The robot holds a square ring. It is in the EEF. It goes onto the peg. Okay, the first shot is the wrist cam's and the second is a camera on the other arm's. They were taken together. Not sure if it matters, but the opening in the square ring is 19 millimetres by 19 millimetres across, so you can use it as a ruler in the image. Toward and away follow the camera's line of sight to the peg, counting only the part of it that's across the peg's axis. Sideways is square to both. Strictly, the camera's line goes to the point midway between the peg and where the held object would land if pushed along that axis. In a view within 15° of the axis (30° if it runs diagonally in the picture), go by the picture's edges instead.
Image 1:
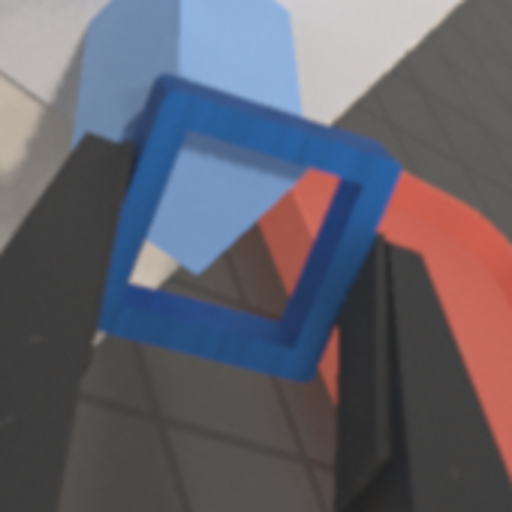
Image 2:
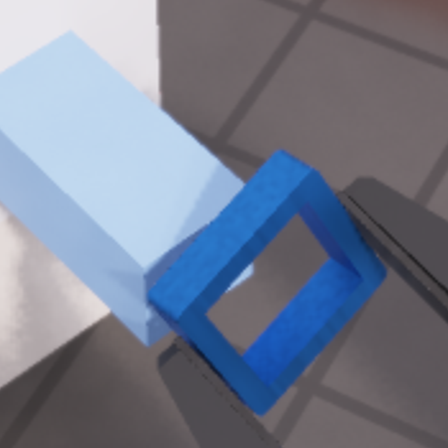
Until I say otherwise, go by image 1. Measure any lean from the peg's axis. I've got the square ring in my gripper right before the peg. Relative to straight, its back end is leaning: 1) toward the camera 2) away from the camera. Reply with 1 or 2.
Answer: 1

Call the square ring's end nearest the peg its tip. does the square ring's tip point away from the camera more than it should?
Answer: yes

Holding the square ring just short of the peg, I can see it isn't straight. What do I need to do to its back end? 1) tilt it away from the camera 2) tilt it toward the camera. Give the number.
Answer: 1

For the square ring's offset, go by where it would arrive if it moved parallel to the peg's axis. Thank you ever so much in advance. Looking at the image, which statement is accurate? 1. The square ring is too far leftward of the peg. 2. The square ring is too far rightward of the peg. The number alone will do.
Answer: 2

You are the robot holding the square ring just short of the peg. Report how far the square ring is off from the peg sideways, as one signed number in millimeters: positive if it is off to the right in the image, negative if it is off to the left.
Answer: +4.3 mm

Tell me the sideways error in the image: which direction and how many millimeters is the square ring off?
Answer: Right, 4.3 mm

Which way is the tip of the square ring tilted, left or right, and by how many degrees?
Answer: Left, 10 degrees

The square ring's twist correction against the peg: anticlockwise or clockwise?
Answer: The twist correction is clockwise.

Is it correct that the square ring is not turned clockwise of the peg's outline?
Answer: Yes

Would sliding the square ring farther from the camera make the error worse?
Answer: Yes

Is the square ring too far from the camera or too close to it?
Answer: Too far from the camera, by 1.6 mm.

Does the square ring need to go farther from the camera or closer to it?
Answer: Closer to the camera, by 1.6 mm.
